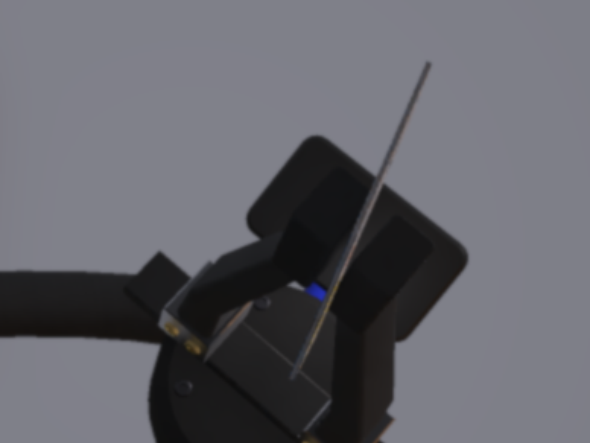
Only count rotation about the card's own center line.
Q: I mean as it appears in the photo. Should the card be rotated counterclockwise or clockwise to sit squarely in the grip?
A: clockwise
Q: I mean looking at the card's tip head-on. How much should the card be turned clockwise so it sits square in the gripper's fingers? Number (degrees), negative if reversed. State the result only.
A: 16.5
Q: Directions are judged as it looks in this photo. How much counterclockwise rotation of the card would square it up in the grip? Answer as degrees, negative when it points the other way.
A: -16.5
